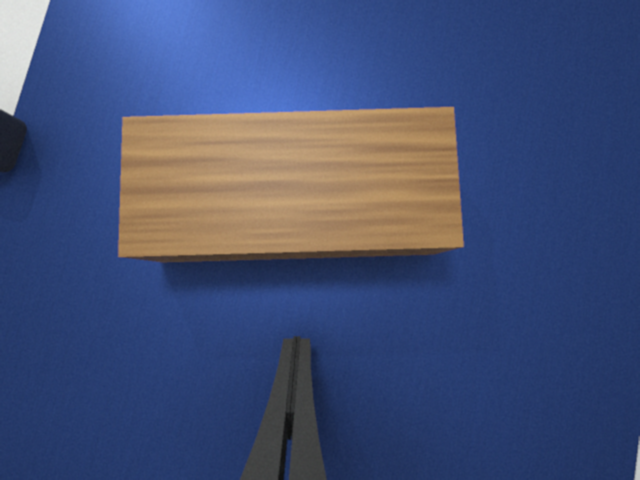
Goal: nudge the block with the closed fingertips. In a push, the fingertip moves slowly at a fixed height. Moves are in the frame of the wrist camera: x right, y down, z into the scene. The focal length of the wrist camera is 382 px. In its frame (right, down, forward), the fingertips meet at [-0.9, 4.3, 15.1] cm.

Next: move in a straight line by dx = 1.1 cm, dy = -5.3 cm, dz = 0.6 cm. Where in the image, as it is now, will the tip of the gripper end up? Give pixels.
[326, 215]

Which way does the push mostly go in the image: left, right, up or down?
up

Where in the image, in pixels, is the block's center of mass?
[293, 192]

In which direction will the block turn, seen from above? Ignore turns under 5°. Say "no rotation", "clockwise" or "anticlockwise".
anticlockwise

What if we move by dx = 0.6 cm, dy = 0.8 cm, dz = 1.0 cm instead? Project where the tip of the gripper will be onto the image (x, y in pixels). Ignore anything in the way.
[312, 361]

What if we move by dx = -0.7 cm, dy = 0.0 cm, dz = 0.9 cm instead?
[282, 343]
